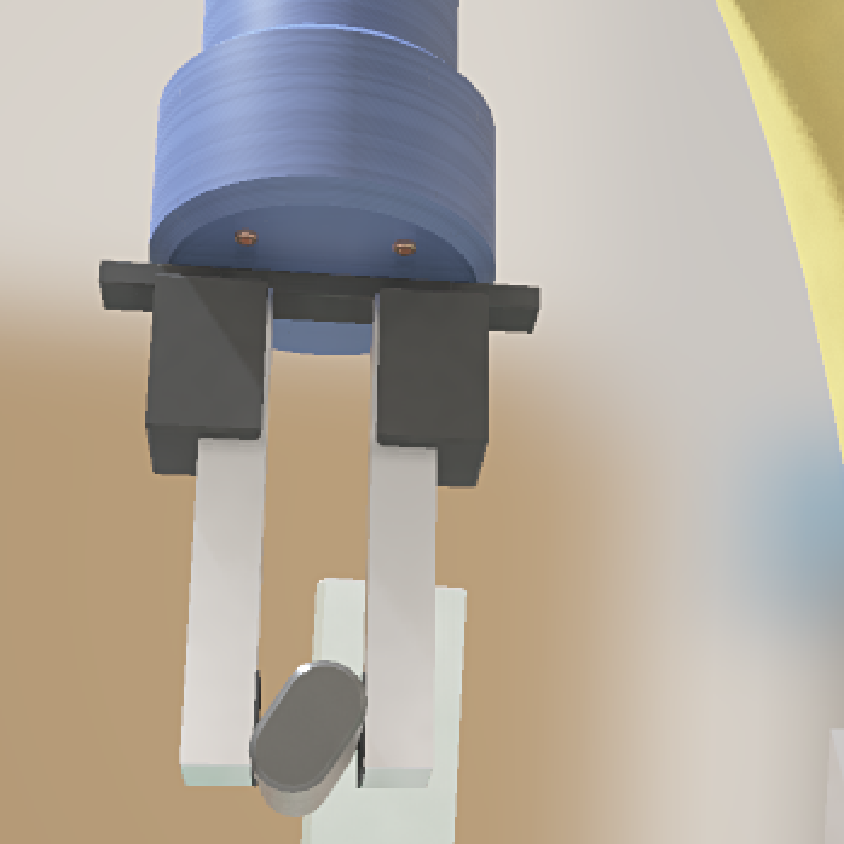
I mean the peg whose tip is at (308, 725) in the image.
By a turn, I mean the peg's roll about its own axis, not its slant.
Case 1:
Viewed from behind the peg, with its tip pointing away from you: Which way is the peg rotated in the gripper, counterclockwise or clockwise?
counterclockwise
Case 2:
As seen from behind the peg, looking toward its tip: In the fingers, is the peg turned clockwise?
no
